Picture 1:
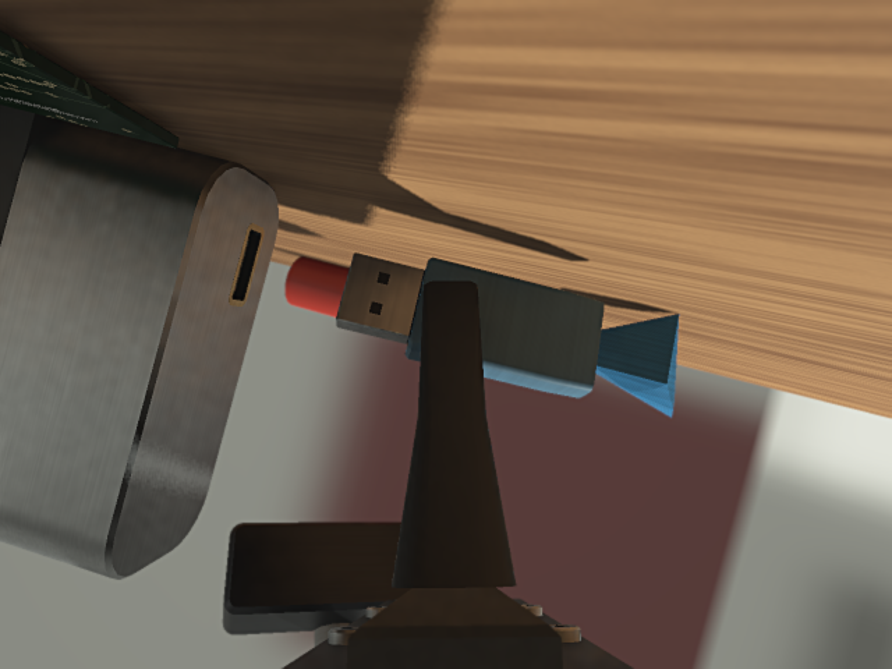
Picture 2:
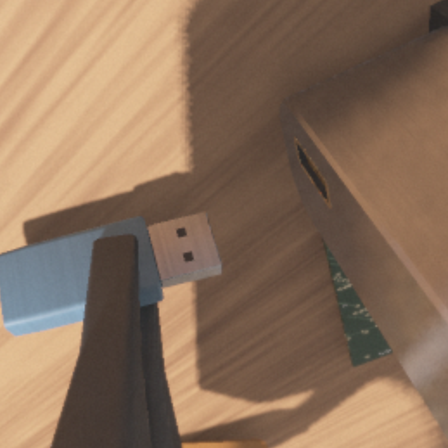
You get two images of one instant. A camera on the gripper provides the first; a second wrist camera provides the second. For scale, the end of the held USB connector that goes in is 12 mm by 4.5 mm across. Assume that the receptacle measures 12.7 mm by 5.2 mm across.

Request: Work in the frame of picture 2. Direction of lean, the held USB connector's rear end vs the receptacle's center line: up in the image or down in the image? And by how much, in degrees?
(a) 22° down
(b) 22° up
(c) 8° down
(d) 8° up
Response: d

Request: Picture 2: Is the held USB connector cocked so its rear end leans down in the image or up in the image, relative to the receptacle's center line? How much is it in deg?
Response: Up, 8°

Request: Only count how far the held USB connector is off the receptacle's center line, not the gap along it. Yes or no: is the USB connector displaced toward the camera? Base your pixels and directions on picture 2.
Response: No

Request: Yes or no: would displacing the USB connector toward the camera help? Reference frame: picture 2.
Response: Yes

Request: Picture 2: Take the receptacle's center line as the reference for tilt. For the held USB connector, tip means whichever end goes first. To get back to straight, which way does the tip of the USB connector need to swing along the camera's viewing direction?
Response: Toward the camera

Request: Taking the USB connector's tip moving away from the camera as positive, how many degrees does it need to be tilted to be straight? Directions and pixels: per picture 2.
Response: -7°

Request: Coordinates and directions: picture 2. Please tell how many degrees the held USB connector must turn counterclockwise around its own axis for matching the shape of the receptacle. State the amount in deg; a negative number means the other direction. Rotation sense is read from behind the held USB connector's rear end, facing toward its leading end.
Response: 19

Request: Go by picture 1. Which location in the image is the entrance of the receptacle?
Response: [246, 265]

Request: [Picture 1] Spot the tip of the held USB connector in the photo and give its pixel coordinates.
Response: [344, 289]

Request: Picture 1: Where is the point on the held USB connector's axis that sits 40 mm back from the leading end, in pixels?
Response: [578, 346]

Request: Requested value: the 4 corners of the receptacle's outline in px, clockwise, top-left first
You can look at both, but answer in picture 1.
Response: [250, 228], [261, 233], [243, 301], [231, 299]

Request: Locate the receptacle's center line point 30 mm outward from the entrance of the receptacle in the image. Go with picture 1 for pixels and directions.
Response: [407, 309]

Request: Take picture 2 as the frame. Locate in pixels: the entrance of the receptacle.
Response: [312, 171]

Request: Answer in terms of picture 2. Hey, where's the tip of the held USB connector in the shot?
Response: [214, 242]

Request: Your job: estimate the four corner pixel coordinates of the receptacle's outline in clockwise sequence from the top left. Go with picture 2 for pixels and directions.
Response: [296, 140], [325, 182], [328, 204], [300, 161]

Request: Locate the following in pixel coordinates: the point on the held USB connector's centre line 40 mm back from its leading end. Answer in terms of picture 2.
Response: [16, 292]

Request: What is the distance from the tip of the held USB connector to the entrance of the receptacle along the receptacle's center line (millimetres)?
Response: 20 mm

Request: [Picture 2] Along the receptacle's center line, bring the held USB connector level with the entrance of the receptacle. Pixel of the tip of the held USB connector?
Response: [316, 199]

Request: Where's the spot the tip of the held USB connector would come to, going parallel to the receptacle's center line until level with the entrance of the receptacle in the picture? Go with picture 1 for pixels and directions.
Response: [228, 258]

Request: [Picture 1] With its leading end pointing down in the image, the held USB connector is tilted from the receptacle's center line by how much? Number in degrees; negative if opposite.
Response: 1
